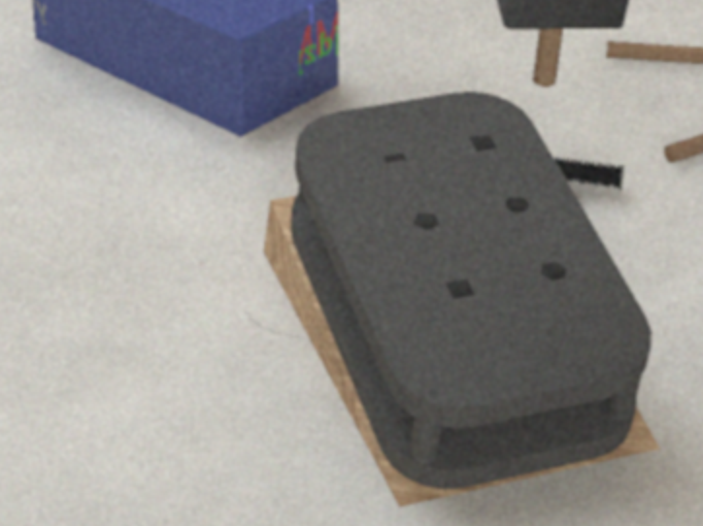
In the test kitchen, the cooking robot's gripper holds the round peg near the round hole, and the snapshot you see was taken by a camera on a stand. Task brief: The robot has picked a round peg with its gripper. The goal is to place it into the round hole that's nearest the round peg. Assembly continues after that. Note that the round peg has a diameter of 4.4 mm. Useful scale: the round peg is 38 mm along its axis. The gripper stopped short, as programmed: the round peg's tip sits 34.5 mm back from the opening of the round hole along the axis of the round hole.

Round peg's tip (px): [544, 79]
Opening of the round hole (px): [517, 204]
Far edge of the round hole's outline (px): [518, 196]
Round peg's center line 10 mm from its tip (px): [550, 35]
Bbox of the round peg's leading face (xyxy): [532, 72, 556, 87]
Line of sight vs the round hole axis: 47 degrees
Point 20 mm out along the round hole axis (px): [529, 127]
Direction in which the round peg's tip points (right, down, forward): [-0.05, 0.79, 0.62]
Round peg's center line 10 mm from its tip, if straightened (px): [551, 37]
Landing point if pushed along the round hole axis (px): [521, 215]
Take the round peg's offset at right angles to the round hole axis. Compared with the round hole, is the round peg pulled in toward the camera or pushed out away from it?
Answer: Pulled in
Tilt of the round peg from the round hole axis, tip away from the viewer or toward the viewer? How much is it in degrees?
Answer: Toward, 2 degrees
